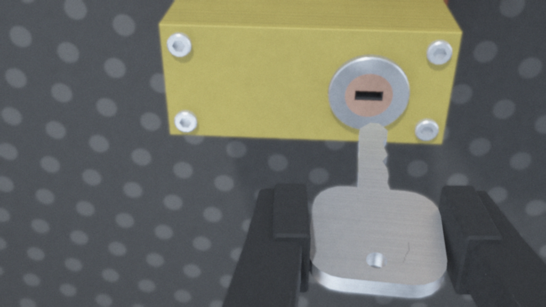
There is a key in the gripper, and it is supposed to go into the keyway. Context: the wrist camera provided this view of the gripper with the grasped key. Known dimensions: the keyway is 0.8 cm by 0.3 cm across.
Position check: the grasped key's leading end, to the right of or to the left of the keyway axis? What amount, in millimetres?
0.0 mm
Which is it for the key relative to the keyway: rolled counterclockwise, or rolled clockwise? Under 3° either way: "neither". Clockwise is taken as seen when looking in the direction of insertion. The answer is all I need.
neither
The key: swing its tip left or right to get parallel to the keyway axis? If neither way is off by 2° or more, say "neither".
left
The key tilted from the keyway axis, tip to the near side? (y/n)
yes
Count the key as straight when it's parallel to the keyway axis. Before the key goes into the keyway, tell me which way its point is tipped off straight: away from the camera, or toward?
Toward
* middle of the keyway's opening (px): (368, 95)
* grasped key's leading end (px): (374, 127)
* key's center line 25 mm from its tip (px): (374, 189)
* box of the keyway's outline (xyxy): [354, 90, 383, 100]
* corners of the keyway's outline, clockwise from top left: (355, 90), (383, 91), (382, 100), (354, 100)
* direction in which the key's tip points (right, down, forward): [0.13, -0.59, 0.80]
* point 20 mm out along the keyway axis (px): (374, 130)
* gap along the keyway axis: 18.8 mm
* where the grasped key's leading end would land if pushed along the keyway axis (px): (368, 95)
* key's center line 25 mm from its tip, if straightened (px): (383, 182)
